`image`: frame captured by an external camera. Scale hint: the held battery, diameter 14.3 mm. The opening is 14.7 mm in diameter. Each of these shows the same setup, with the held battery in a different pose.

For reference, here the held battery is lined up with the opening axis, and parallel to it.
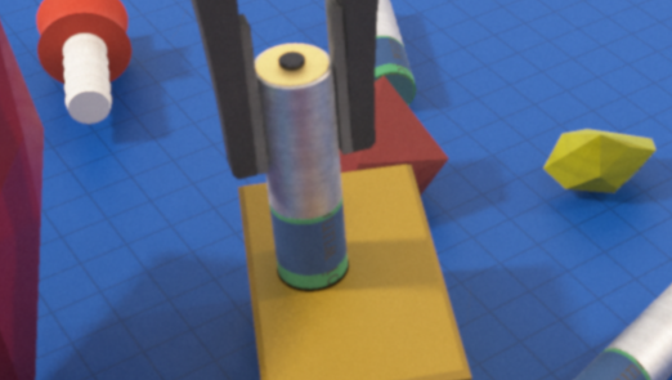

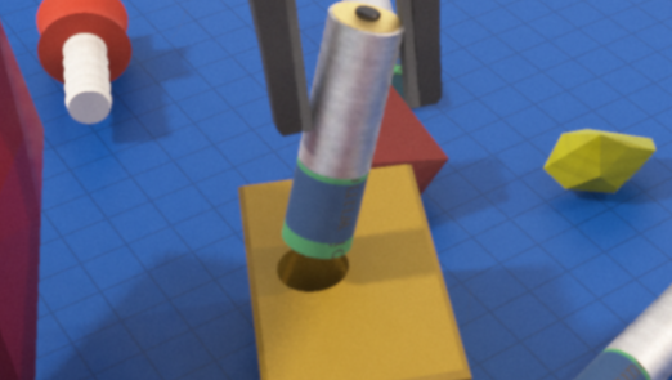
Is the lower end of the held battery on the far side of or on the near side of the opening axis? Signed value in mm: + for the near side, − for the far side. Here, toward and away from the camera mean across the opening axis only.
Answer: -1.0
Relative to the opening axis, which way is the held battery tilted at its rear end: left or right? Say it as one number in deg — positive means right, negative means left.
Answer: 15
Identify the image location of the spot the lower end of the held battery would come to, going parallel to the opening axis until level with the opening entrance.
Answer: (318, 262)

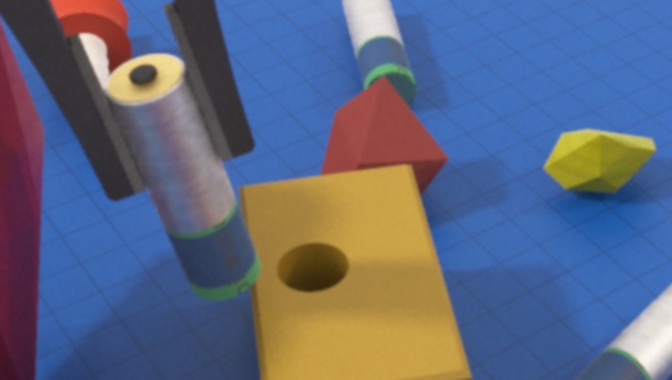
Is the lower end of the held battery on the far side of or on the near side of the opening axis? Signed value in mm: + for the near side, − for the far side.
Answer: 2.9
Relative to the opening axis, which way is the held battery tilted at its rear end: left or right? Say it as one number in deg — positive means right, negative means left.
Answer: -9
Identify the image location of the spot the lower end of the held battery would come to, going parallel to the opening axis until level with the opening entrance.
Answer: (228, 289)

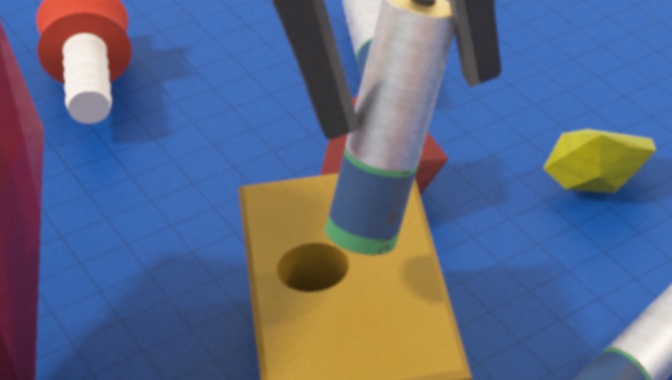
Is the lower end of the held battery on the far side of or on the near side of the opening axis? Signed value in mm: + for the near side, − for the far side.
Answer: 6.1
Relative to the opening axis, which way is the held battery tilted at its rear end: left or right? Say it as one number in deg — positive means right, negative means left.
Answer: 17
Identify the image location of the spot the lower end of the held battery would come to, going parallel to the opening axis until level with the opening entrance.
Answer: (363, 282)

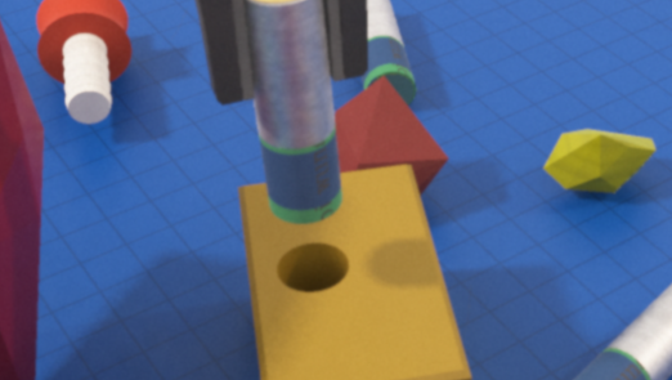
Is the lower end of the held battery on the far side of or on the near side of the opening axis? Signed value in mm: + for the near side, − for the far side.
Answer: -0.1
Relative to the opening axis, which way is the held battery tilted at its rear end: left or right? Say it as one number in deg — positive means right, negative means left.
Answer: -1
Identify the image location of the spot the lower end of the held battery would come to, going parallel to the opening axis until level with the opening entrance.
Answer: (313, 266)

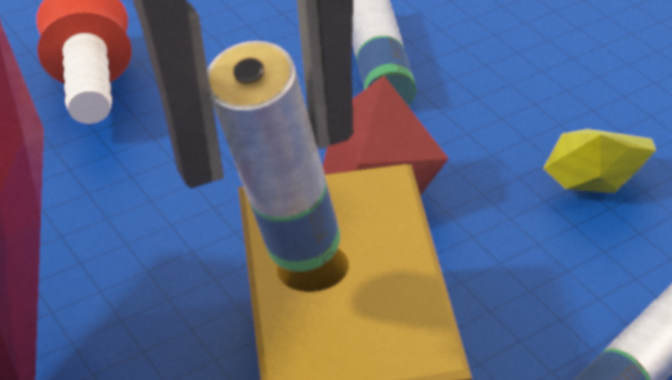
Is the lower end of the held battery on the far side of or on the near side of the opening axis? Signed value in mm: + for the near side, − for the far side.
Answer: 9.0
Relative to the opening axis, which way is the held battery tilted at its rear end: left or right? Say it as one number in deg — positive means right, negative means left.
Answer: -6
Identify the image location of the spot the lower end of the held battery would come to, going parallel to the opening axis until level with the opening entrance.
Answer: (310, 298)

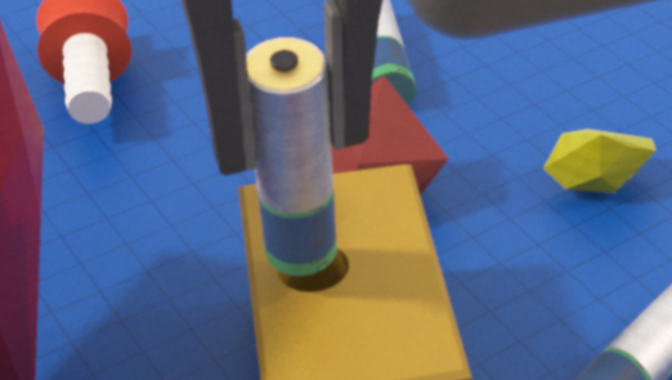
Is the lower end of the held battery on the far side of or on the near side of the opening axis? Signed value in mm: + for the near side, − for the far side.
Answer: 1.8
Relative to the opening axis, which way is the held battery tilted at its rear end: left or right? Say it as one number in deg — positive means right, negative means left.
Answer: 1
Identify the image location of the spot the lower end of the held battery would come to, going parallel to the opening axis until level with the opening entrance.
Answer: (304, 274)

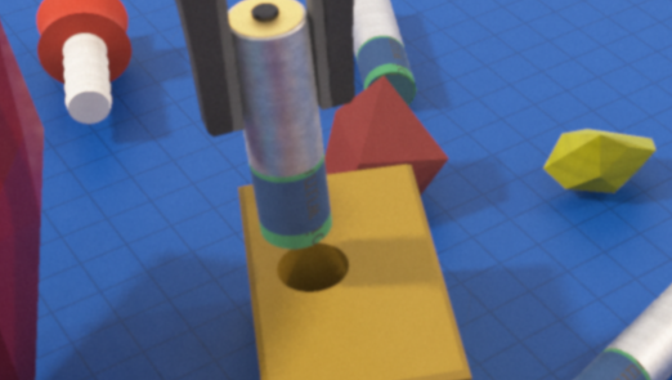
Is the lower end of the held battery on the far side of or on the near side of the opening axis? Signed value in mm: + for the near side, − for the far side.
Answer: -1.0
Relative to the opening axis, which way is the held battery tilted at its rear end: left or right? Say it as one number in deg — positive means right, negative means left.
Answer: -2
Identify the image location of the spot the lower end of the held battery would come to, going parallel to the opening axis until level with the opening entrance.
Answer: (301, 265)
